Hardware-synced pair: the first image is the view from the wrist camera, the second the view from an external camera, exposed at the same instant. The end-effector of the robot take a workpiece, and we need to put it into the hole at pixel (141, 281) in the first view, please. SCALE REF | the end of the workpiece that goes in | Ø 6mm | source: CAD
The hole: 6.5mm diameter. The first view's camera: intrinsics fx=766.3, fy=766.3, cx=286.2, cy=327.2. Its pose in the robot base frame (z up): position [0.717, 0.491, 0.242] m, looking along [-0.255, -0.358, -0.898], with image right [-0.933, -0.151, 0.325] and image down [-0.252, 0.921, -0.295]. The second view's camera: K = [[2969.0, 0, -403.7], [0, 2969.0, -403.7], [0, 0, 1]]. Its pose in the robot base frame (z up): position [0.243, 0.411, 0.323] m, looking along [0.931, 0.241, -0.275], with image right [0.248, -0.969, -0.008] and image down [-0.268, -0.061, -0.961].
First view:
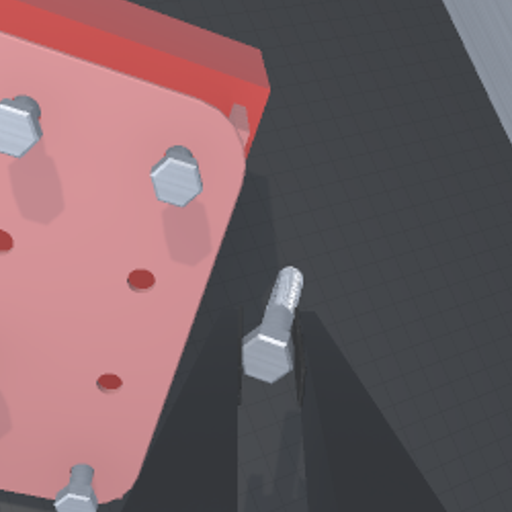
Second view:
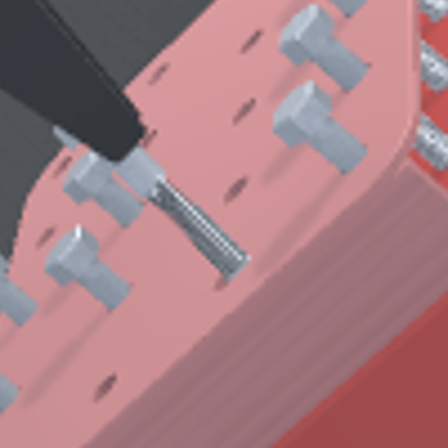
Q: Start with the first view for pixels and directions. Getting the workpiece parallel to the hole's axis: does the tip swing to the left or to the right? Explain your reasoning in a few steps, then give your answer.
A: Tip at (290, 278)
30 mm back along its center line: (270, 345)
If it were straight, that would be at (305, 352)
The difference has a component of 35.1 px to the left
At about 5.22 px/mm, that's 35.1 / 5.22 = 6.7 mm
Its tail end leans asin(6.7 / 30) = 13° that way, so its tip points to the right
Final answer: left
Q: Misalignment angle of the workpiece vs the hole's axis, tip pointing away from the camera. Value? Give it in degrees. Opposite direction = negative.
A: 3
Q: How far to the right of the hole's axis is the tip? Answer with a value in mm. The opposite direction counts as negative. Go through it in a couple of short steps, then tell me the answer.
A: Tip at (290, 278), hole at (141, 281)
Gap along the axis ≈ 9.3 mm
Pushed straight in, it lands at (287, 259)
Its miss has a component of 146.1 px to the right
Scale that way ≈ 4.28 px/mm
Offset = 146.1 / 4.28 = 34.1 mm
Final answer: 34.1
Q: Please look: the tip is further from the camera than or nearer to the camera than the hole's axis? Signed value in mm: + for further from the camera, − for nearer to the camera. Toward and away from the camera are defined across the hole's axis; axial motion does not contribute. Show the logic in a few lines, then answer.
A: The first view: tip at (290, 278), hole at (141, 281)
The second view: tip at (239, 269), hole at (226, 277)
Let g be the gap along the axis, d the offset away from the first view's camera, and s the offset to the right in the first view
s ≈ 34.1 mm
In the first view it looks -5.8 mm out along the axis: 0.48 g + 0.86 d - 0.17 s = -5.8
In the second view it looks -0.8 mm out along the axis: 0.96 g + 0.02 d - 0.28 s = -0.8
Solving: g = 9.2 mm, d = -5.1 mm
Final answer: -5.1
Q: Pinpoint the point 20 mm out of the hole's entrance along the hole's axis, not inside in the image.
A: (134, 326)
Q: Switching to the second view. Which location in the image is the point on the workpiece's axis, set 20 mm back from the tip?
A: (145, 177)
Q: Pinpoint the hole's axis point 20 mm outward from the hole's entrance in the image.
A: (136, 199)
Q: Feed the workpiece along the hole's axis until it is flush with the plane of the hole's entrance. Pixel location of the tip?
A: (284, 308)
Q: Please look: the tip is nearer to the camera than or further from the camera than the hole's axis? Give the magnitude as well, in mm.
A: nearer, 34.4 mm
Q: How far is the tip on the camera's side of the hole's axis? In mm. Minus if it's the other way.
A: 34.4
